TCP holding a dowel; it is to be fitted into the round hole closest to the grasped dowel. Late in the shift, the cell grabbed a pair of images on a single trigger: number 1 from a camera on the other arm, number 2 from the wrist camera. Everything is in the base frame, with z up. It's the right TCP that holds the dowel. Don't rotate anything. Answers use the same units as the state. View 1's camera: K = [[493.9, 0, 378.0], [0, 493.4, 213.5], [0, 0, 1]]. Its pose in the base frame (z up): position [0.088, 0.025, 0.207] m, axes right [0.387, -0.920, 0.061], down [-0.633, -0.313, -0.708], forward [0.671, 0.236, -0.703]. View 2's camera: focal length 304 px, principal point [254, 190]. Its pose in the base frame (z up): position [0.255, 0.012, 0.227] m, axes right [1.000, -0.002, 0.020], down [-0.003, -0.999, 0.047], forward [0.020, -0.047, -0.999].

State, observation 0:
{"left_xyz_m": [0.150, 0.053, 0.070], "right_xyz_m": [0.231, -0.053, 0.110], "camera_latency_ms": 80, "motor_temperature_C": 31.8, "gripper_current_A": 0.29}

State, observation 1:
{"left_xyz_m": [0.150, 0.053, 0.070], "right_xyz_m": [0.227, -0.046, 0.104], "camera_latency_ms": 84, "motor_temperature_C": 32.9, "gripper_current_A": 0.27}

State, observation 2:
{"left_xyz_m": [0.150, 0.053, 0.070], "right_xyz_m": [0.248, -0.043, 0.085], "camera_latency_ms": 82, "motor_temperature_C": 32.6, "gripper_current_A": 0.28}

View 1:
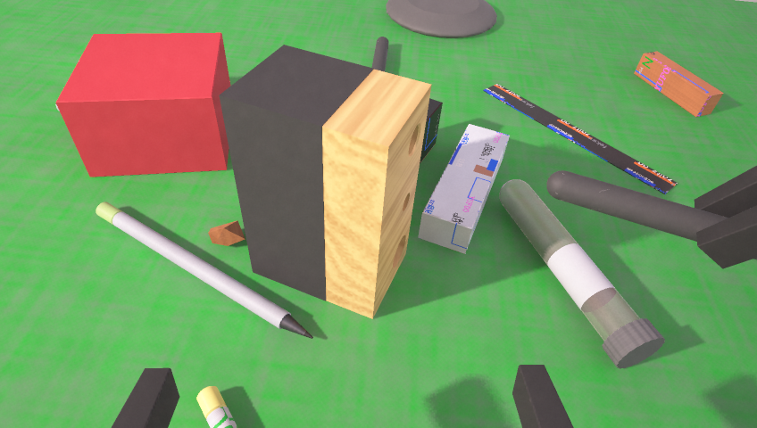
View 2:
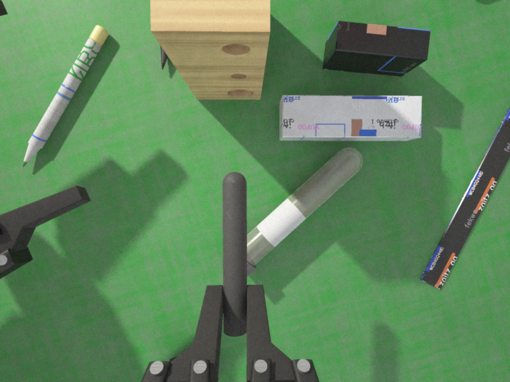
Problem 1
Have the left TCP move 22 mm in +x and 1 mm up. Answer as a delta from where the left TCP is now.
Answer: [0.022, 0.000, 0.001]
